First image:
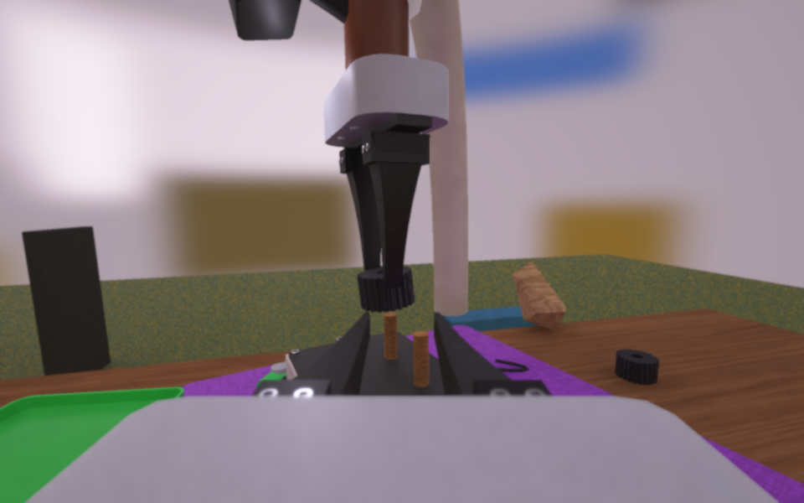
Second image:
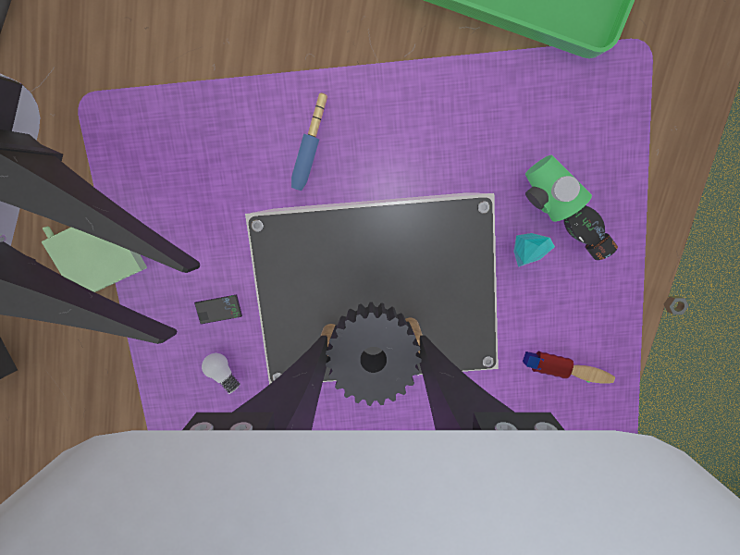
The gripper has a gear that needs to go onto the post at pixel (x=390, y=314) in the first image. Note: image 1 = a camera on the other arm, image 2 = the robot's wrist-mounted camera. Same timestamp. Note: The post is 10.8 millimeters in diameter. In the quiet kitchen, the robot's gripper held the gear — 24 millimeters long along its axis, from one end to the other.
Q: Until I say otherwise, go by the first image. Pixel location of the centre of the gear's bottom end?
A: (388, 303)
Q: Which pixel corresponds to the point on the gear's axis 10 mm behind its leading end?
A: (386, 290)
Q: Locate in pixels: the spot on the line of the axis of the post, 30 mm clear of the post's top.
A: (389, 278)
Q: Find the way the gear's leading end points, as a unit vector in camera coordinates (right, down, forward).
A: [0.11, 0.98, 0.17]
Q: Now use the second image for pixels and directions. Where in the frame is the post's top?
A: (416, 349)
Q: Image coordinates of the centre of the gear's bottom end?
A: (373, 343)
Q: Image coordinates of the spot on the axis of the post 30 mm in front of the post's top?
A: (423, 376)
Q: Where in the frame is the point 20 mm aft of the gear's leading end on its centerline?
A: (373, 356)
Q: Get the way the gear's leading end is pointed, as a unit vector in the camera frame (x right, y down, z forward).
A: [-0.01, -0.09, 1.00]
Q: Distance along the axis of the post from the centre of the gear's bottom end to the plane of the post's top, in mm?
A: 16.7 mm
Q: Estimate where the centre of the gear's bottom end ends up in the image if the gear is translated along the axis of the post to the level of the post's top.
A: (373, 330)
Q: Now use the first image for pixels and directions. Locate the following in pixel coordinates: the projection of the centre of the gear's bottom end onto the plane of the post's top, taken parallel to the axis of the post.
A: (388, 325)
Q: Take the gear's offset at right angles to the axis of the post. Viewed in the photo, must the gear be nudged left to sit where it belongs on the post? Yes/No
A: No
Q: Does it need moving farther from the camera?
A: Yes.
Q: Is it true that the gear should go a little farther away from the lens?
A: Yes
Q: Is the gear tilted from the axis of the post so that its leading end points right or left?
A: Right
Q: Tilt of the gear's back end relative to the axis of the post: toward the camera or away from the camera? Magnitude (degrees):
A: Toward, 2°
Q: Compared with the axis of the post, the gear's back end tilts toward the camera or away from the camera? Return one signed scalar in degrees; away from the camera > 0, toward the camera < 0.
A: -2
